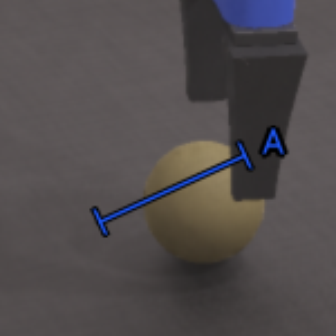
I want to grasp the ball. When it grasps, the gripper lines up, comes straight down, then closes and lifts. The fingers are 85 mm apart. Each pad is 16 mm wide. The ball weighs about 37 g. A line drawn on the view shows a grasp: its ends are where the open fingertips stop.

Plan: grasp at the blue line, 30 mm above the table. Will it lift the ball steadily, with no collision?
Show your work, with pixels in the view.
Open fingertips: (100, 221) and (244, 155)
Way in: clear.
The fingers overlap it by 19 mm from their tips.
Width at the pads: 46 mm
Once gripped, the pads press on it about 15° from head-on.
Weight: about 37 g
Center of mass: (203, 202), 9 mm horizontally from the middle of where it's gripped
The pads can hold that.
Answer: Yes.
